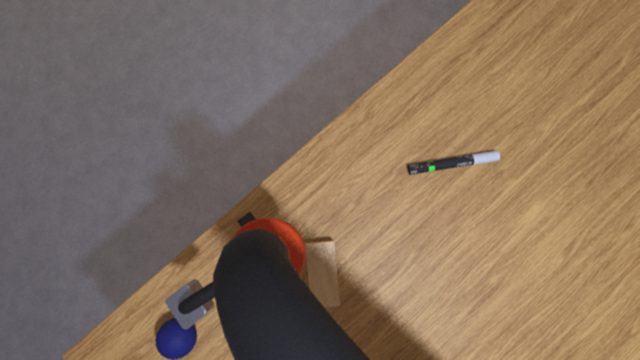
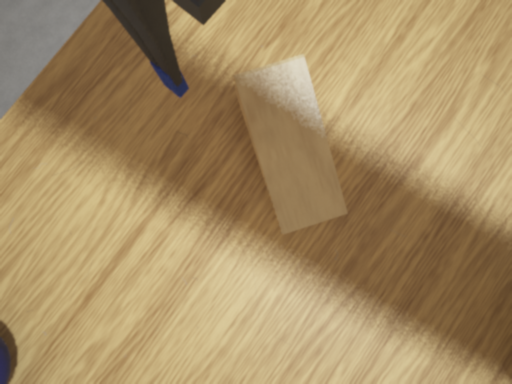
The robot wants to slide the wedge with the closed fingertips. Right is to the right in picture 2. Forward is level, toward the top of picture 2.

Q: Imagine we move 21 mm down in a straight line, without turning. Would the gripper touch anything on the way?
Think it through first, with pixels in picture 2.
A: Path of the gripper's tip: [176, 86] to [185, 101]
Height above the table: 32 mm to 11 mm
Nothing is in the way.
Answer: No.
